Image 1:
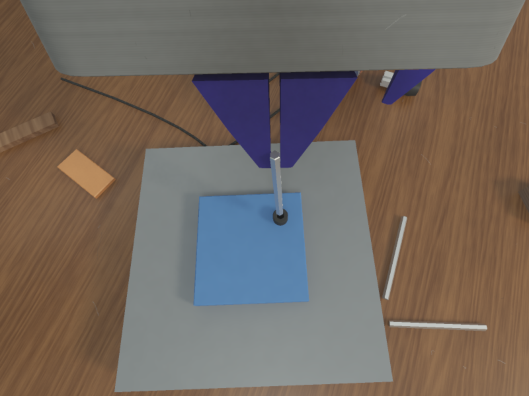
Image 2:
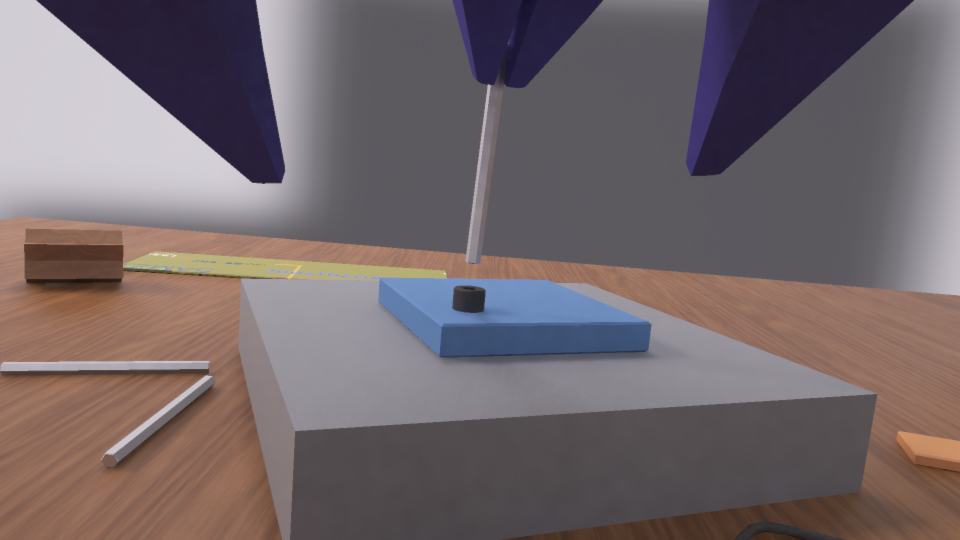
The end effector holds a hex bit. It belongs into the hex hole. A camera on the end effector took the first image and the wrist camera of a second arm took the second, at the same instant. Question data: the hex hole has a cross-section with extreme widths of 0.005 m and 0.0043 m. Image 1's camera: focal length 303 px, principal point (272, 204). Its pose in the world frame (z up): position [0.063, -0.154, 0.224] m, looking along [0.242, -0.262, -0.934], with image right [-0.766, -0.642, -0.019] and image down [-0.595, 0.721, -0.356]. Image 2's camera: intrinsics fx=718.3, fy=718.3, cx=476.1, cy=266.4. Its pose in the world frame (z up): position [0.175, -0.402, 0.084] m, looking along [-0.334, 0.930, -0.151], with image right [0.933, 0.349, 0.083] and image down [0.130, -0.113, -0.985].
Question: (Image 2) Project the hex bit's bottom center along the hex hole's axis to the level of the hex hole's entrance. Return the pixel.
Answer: (470, 287)
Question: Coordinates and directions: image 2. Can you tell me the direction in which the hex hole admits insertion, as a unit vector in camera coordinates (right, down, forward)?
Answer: [-0.08, 0.99, 0.15]
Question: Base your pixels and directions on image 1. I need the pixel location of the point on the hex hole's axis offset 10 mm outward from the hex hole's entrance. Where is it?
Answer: (280, 209)
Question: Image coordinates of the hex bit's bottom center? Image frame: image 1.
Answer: (279, 212)
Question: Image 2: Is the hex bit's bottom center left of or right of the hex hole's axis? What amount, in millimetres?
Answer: 0.2 mm right
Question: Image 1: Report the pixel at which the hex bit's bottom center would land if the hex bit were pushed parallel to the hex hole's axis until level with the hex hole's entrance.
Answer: (279, 216)
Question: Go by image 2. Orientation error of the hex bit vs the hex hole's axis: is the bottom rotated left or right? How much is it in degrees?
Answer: 2.6° left
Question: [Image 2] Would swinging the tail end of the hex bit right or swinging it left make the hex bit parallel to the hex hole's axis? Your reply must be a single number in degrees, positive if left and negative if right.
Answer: 2.6
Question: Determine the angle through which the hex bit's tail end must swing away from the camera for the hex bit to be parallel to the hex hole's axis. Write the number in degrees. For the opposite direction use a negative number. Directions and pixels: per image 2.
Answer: 1.1
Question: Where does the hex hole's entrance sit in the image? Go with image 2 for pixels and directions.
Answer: (469, 288)
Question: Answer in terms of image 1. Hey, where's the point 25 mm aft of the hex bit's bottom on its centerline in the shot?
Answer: (278, 195)
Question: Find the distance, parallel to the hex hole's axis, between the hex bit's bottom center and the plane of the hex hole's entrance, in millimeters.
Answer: 7.6 mm
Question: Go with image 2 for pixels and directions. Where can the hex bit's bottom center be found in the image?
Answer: (472, 262)
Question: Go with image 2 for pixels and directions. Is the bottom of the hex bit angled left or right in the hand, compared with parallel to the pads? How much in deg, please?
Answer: 2.0° left
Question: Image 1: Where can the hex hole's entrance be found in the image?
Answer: (280, 215)
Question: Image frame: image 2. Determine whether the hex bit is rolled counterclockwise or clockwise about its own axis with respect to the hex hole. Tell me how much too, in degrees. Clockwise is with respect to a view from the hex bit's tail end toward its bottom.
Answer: Hard to tell from this view: probably between 29.0° clockwise and 3.0° counterclockwise. I'd look again from closer, or from another side.
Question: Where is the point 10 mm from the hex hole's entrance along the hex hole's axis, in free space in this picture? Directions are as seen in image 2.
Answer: (472, 255)
